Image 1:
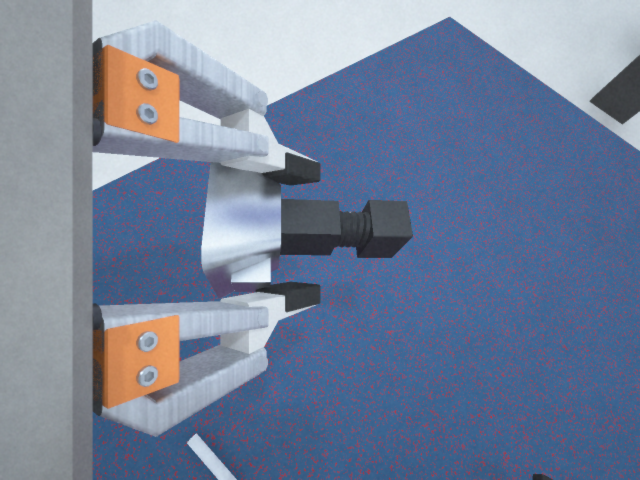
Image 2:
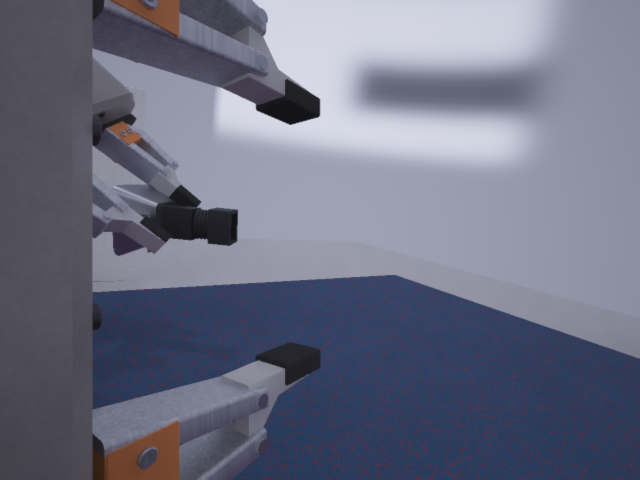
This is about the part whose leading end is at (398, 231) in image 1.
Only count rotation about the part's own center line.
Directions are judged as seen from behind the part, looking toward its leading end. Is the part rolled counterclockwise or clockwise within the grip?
counterclockwise
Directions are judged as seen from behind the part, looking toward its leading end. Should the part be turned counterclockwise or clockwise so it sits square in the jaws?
clockwise
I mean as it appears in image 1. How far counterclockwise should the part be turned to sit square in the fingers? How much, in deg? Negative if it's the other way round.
-23
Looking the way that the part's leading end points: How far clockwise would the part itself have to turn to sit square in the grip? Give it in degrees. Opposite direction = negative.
23
